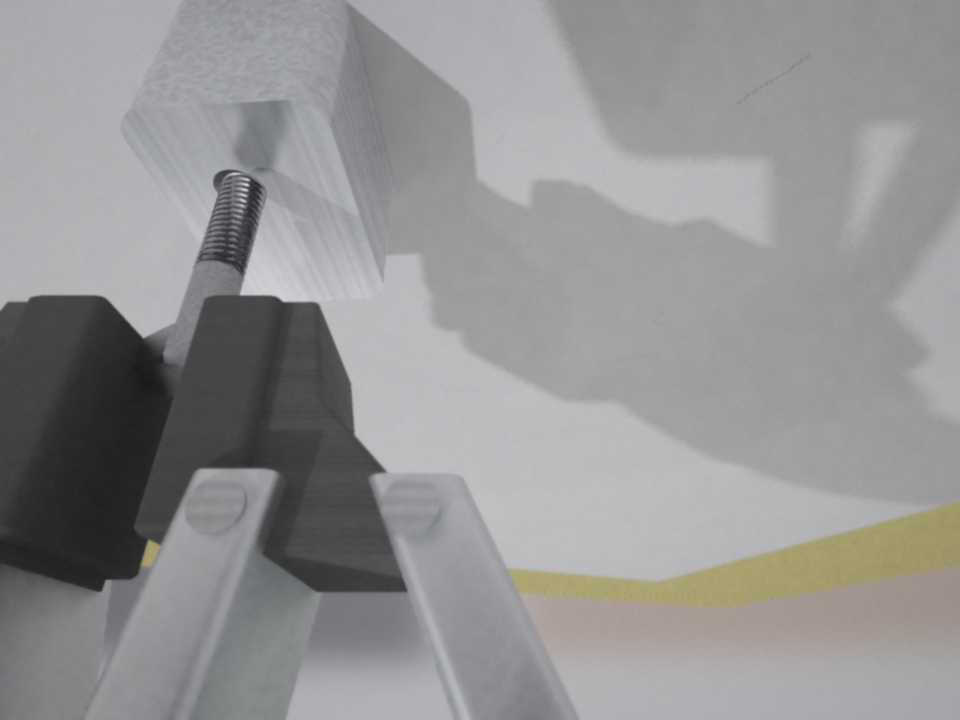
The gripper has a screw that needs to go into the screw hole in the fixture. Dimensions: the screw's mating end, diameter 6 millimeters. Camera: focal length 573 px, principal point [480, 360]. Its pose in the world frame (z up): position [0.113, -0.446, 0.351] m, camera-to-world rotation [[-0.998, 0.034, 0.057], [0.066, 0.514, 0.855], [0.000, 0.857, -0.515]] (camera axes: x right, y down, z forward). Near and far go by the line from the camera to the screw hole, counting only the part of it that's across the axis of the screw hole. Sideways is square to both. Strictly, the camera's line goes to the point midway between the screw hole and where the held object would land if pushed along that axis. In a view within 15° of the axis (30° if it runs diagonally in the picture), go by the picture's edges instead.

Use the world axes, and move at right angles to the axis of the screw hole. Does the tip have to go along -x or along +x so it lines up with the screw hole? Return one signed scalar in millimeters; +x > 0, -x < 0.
2.8
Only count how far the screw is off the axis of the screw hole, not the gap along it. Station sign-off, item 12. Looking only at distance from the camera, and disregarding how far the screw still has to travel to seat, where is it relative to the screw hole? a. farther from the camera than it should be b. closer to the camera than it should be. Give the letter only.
b
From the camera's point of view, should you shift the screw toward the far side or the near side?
The far side
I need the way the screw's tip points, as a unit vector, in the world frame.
[0.00, 0.00, -1.00]
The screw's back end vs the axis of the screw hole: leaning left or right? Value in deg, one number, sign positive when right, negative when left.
0
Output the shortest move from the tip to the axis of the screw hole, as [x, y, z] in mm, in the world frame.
[2.8, 2.8, 0.0]
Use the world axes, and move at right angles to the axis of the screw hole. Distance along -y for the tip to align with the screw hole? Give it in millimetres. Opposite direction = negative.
-2.8
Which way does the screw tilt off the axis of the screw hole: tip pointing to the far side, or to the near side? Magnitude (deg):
0 deg
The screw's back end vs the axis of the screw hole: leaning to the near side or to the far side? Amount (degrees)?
0 deg
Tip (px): [245, 187]
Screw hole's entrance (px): [238, 188]
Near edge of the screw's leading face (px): [249, 173]
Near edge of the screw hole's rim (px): [243, 172]
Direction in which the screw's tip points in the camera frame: [0.00, -0.86, 0.51]
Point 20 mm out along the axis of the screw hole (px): [204, 299]
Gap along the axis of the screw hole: 3.1 mm
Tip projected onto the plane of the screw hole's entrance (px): [249, 172]
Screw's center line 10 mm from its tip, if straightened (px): [228, 242]
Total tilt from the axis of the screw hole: 0 deg
